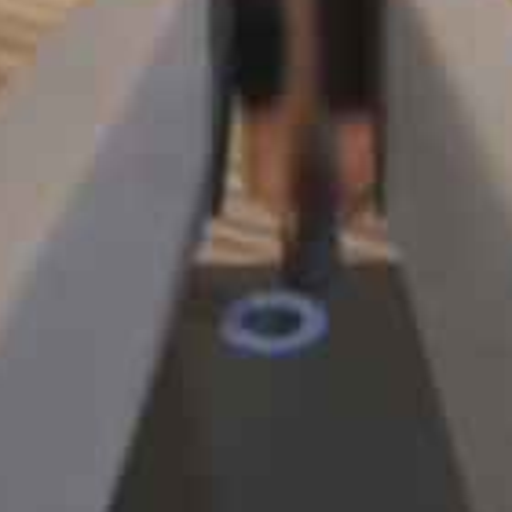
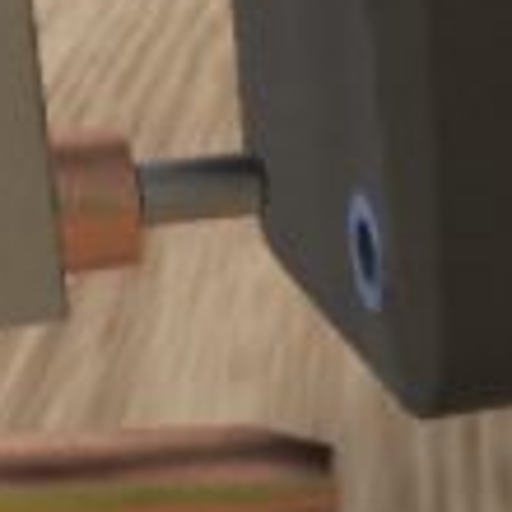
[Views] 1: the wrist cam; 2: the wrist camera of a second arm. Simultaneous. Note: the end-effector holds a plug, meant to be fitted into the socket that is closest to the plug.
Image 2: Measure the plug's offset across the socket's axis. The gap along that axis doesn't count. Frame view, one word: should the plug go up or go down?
down

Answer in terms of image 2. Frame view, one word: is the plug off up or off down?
up

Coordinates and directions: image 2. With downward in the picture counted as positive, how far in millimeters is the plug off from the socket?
-6.8 mm

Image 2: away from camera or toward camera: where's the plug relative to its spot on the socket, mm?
away from camera, 2.1 mm
